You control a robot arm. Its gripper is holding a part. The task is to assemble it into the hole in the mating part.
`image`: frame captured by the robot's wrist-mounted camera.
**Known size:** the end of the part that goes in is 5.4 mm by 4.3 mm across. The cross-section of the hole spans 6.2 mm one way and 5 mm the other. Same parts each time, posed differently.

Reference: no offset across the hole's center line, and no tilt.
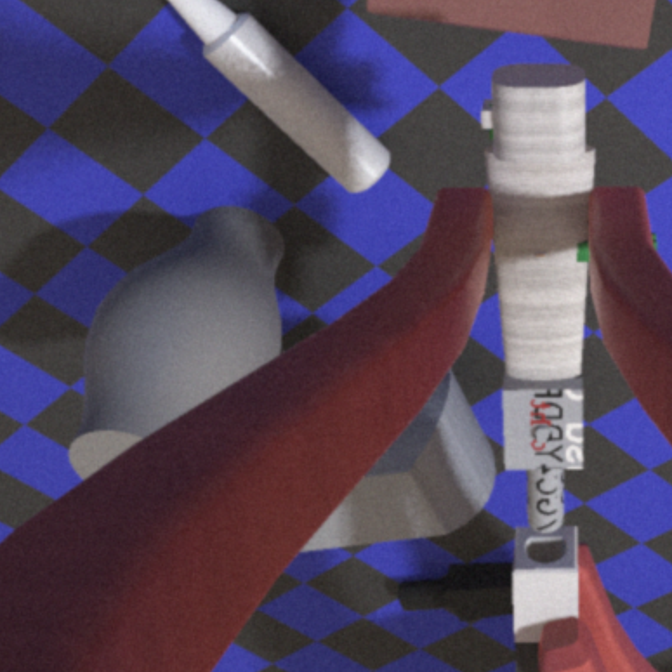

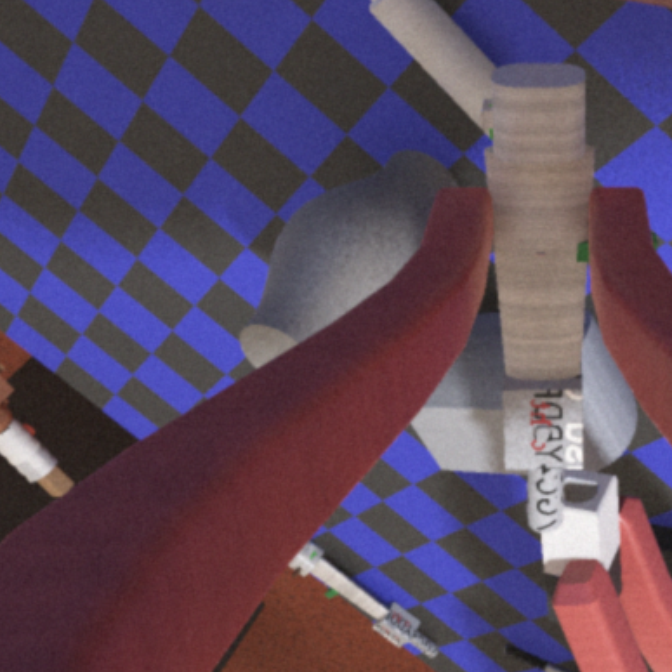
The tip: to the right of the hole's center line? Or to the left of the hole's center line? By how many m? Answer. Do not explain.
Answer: 0.0054 m left
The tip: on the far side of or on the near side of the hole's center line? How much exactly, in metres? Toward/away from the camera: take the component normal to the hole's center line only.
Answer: 0.0079 m to the near side
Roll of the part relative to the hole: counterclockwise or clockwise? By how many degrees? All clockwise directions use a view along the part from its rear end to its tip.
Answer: 20° counterclockwise
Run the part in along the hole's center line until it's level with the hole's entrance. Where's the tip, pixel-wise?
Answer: (546, 526)
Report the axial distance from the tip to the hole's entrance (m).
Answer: 0.0011

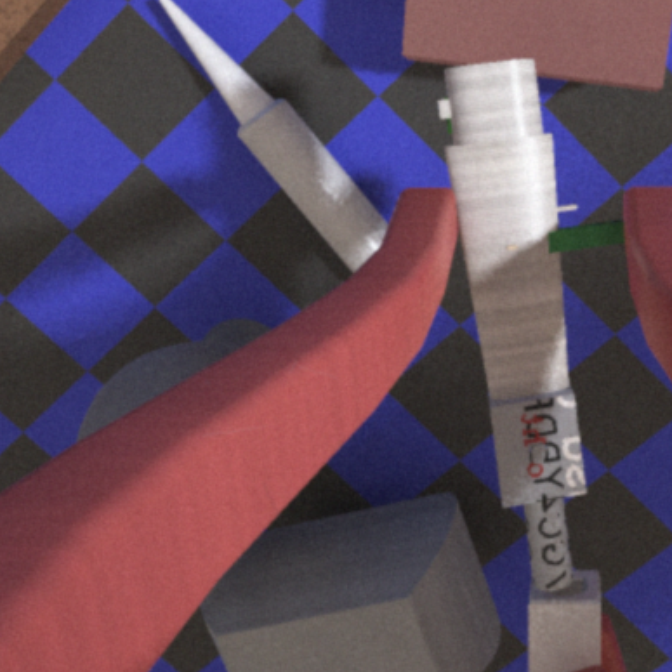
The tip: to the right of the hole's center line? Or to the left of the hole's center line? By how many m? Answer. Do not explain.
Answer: 0.0016 m left
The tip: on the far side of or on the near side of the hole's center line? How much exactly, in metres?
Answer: 0.0038 m to the near side
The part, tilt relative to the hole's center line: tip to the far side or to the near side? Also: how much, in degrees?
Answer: 0°
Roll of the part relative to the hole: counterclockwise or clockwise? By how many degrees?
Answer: 7° counterclockwise
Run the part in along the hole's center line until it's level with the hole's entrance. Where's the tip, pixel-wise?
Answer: (553, 597)
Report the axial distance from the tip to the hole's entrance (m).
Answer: 0.0022

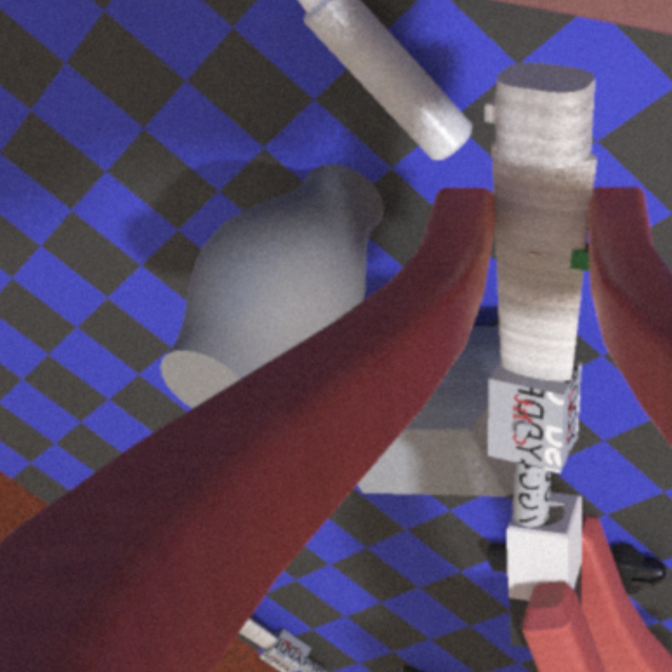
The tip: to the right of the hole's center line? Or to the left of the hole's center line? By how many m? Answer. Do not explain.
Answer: 0.0022 m left
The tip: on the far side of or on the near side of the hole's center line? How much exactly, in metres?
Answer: 0.0047 m to the near side
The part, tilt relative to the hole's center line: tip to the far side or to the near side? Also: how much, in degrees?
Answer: 2° to the far side
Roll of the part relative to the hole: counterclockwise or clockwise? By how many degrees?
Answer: 5° clockwise
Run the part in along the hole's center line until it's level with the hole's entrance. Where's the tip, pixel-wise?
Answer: (531, 532)
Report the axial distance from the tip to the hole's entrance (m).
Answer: 0.0034
